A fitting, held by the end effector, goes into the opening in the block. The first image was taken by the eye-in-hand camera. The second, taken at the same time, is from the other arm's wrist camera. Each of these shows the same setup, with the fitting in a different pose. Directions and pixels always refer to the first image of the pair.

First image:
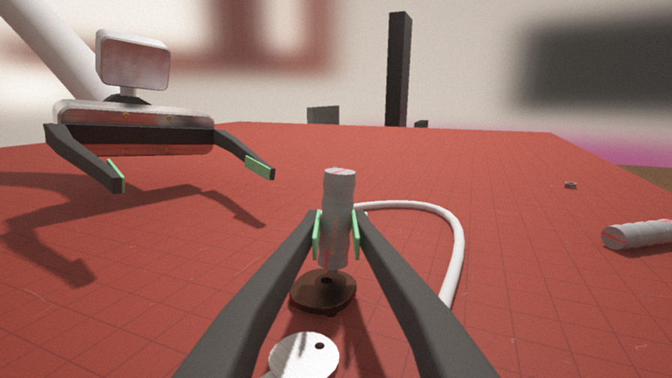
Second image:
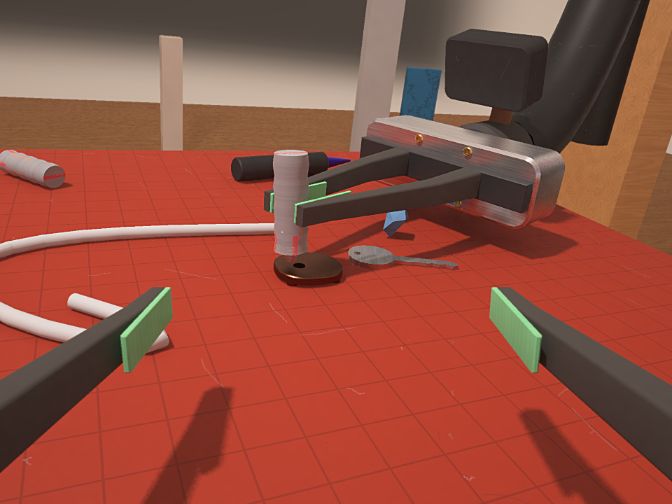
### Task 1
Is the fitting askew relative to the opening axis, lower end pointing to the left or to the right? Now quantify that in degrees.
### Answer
Left, 4 degrees
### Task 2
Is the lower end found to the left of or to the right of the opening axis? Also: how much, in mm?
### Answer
Right, 3 mm
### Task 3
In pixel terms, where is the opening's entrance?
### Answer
(326, 280)
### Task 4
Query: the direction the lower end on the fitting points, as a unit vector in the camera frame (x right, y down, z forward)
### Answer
[-0.08, 0.97, 0.24]

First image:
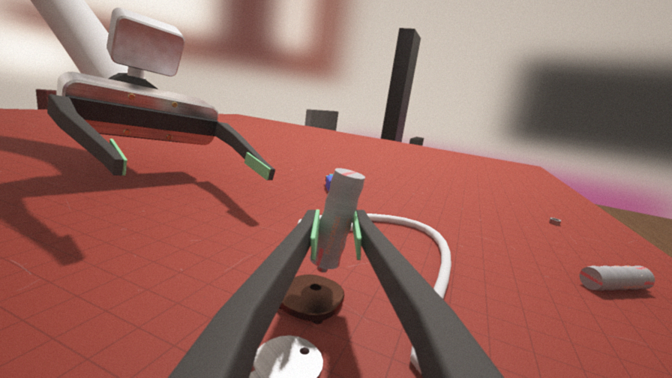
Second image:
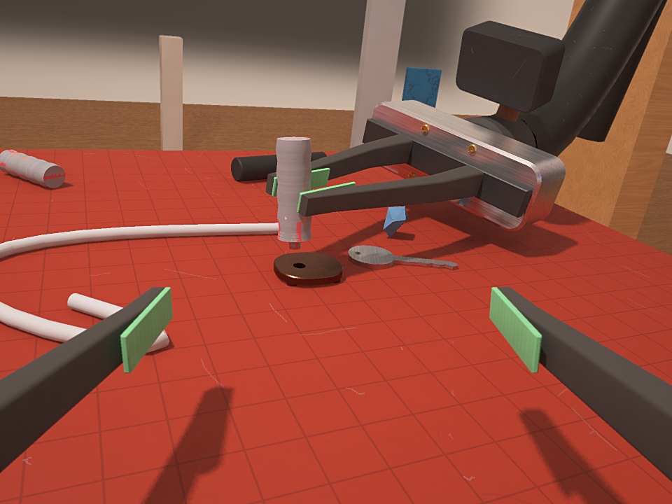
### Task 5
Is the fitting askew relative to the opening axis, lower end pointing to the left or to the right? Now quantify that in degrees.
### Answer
Left, 8 degrees
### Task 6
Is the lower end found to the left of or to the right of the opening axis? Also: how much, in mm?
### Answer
Right, 2 mm
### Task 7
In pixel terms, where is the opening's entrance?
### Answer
(315, 286)
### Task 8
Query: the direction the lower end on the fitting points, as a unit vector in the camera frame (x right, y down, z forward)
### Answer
[-0.26, 0.93, 0.26]

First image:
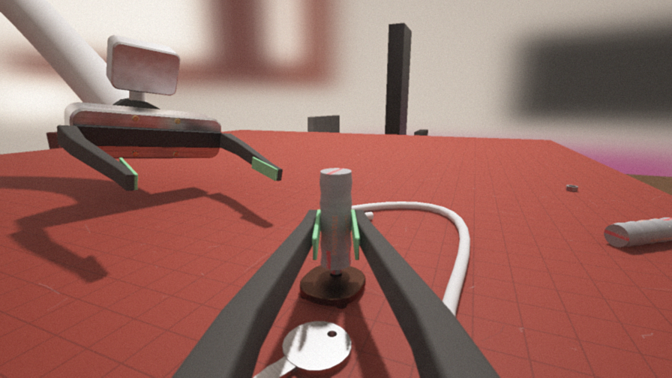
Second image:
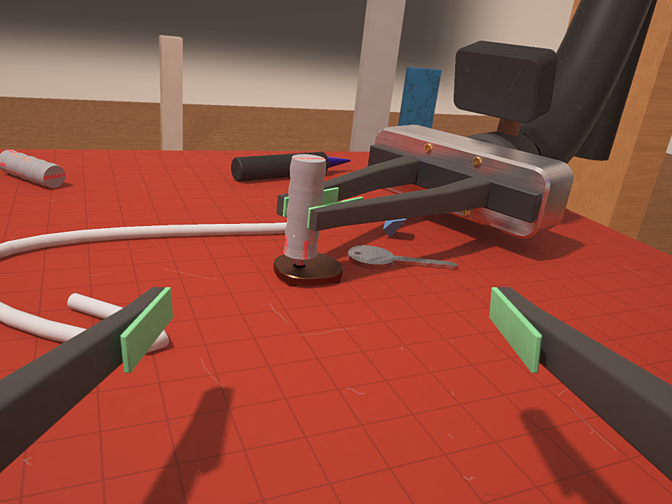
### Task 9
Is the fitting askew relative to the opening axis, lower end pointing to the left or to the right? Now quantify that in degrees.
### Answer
0 degrees
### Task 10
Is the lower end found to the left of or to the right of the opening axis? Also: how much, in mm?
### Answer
0 mm
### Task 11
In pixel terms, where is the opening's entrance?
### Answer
(335, 274)
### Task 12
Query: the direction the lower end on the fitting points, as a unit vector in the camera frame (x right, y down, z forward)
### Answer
[0.00, 0.97, 0.25]

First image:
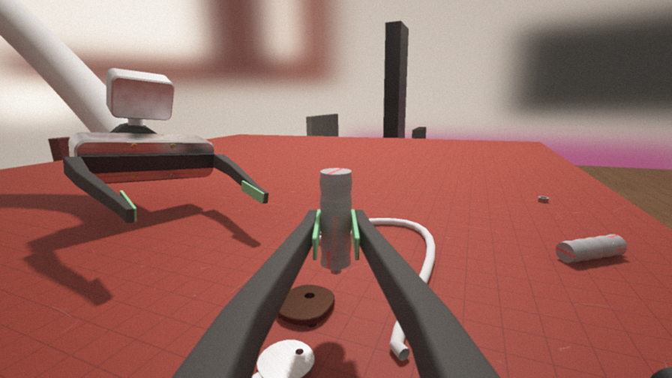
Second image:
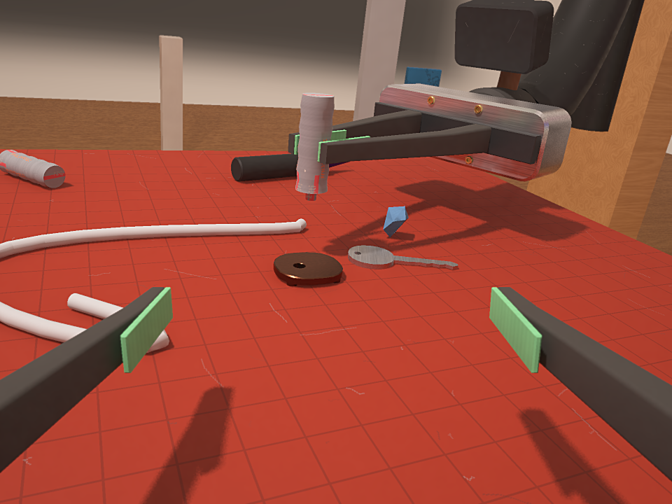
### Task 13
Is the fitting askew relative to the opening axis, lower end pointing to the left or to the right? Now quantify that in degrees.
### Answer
Left, 1 degree
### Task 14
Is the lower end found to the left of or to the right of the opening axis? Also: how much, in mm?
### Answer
Right, 14 mm
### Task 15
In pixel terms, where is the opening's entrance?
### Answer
(309, 295)
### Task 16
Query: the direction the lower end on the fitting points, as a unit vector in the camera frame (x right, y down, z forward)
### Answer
[0.00, 0.97, 0.25]
